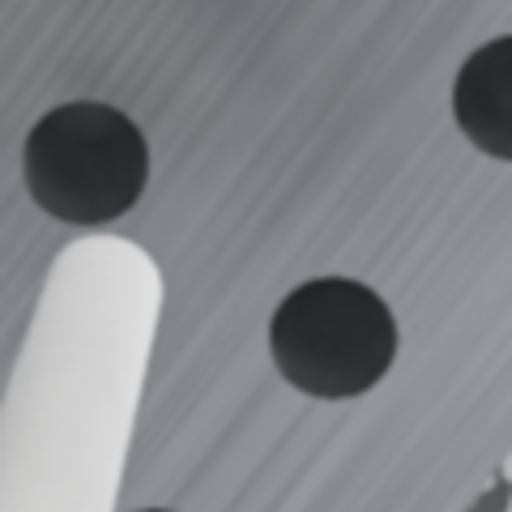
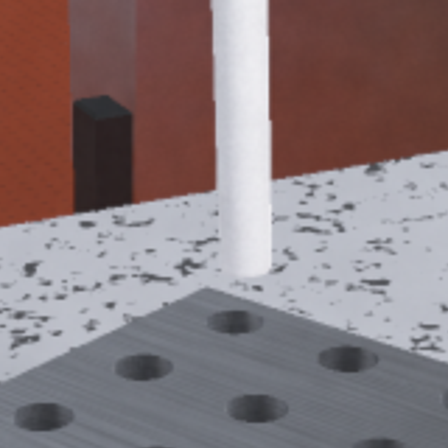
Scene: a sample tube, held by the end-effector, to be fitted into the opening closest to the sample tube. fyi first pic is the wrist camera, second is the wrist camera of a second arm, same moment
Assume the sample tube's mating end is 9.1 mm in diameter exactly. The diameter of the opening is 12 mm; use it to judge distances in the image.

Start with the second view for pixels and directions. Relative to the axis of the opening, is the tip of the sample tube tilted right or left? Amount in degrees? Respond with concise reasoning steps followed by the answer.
Tip at [246, 271]
30 mm back along its center line: [241, 96]
If it were straight, that would be at [252, 100]
The difference has a component of 10.7 px left
At about 5.99 px/mm, that's 10.7 / 5.99 = 1.8 mm
Its back end leans asin(1.8 / 30) = 3° that way, so its tip points right
Answer: 3 deg right
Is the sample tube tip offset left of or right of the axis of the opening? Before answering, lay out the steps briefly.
Tip at [246, 271], opening at [256, 408]
Gap along the axis ≈ 27.7 mm
Pushed straight in, it lands at [240, 413]
Its miss has a component of 15.3 px left
Scale that way ≈ 5.41 px/mm
Offset = 15.3 / 5.41 = 2.8 mm
Answer: Left
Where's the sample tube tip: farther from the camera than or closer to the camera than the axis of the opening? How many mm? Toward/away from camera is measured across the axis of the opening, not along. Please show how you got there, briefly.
The second view: tip at [246, 271], opening at [256, 408]
The first view: tip at [105, 284], opening at [85, 163]
Let g be the gap along the axis, d the offset away from the second view's camera, and s the offset to the right in the second view
s ≈ -2.8 mm
In the second view it looks 24.0 mm out along the axis: 0.9 g + 0.44 d = 24.0
In the first view it looks 2.4 mm across the axis (right is positive): -0.99 d - 0.12 s = 2.4
Solving: g = 27.7 mm, d = -2.1 mm
Answer: 2.1 mm closer
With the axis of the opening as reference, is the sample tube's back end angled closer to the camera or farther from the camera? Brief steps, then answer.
If it were straight, the sample tube would be seen about 68° from end-on
It's seen about 74° from end-on
Its back end leans 74 - 68 = 6° farther from the camera, so its tip points closer to the camera
Answer: Farther
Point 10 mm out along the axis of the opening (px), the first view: [83, 192]
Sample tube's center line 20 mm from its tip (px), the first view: [75, 386]
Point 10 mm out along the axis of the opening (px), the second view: [258, 358]
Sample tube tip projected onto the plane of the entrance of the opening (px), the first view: [109, 192]
